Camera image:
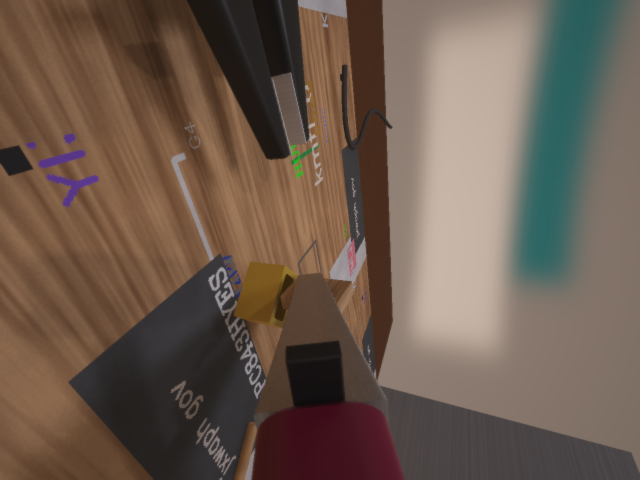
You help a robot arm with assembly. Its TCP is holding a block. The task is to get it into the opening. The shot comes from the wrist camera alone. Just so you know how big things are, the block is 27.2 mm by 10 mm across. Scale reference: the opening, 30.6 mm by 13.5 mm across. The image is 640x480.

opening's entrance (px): (284, 297)
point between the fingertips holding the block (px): (311, 287)
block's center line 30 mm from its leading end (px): (332, 297)
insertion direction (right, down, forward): [-0.90, -0.07, 0.43]
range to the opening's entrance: 20.4 cm
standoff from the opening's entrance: 4.1 mm
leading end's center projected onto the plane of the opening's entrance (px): (286, 290)
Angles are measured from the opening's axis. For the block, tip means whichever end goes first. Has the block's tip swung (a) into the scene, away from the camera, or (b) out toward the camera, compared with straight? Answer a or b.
a
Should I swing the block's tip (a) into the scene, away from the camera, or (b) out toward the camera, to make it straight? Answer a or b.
b
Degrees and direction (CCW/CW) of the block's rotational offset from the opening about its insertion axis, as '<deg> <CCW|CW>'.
42 CW
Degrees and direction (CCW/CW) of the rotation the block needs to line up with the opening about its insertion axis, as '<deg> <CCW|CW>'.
42 CCW
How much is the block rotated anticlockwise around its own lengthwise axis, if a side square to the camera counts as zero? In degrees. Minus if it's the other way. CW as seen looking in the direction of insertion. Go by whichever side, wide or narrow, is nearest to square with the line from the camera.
36
